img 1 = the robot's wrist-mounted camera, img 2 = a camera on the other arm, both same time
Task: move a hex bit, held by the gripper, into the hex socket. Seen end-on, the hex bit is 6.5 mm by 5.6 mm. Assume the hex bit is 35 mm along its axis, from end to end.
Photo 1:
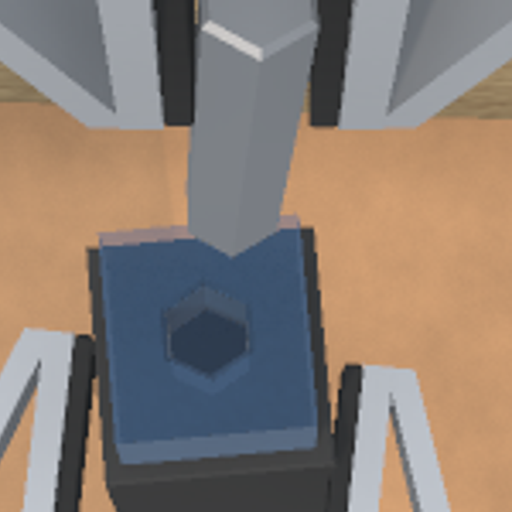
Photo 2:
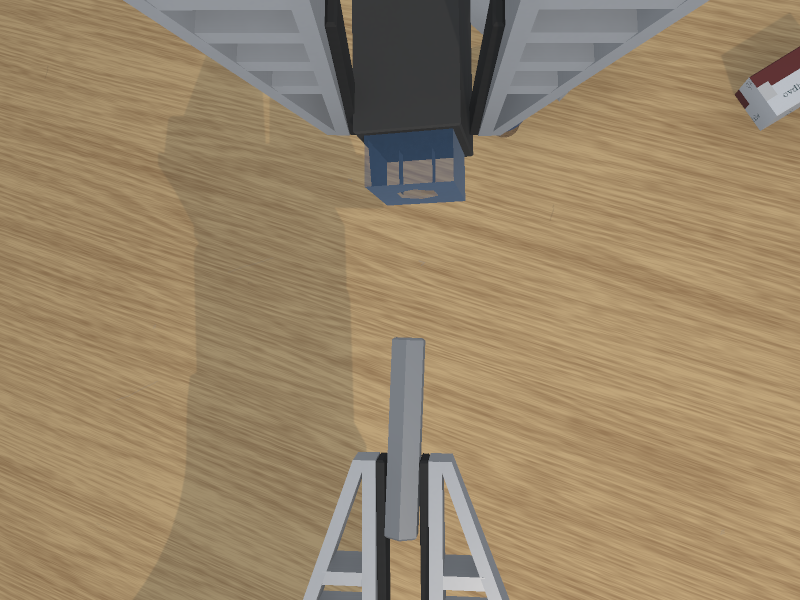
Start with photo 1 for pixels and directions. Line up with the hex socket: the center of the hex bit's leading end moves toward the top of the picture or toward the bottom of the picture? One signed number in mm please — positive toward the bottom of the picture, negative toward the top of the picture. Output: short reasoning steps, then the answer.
Leading end at (231, 208), hex socket at (207, 328)
Gap along the axis ≈ 25.5 mm
Pushed straight in, it lands at (235, 308)
Its miss has a component of 20.5 px toward the top of the picture
Scale that way ≈ 13.19 px/mm
Offset = 20.5 / 13.19 = 1.6 mm
=> 1.6

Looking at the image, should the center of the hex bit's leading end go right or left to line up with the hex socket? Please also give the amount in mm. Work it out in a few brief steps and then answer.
Leading end at (231, 208), hex socket at (207, 328)
Gap along the axis ≈ 25.5 mm
Pushed straight in, it lands at (235, 308)
Its miss has a component of 28.4 px right
Scale that way ≈ 13.43 px/mm
Offset = 28.4 / 13.43 = 2.1 mm
=> Left, 2.1 mm

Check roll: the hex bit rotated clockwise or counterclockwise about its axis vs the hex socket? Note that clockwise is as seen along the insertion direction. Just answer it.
Clockwise

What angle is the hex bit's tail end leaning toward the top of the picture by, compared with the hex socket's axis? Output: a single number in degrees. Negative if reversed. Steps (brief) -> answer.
Leading end at (231, 208)
30 mm back along its center line: (254, 30)
If it were straight, that would be at (223, 32)
The difference has a component of 1.6 px toward the top of the picture
At about 19.66 px/mm, that's 1.6 / 19.66 = 0.1 mm
Its tail end leans asin(0.1 / 30) = 0° that way
=> 0
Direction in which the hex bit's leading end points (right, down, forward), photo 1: [0.00, 0.09, 1.00]
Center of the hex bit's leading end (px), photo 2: (408, 337)
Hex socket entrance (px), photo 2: (417, 194)
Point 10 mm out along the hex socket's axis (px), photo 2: (418, 250)
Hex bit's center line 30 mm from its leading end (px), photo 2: (402, 507)
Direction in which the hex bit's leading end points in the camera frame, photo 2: [0.04, -1.00, 0.05]
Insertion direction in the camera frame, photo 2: [-0.01, -1.00, 0.06]
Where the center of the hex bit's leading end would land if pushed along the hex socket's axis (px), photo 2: (407, 196)

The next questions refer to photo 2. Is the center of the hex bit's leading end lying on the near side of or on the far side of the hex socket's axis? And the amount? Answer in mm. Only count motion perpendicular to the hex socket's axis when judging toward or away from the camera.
Far side, 1.8 mm

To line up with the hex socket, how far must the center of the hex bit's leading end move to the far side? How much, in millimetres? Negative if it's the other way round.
-1.8
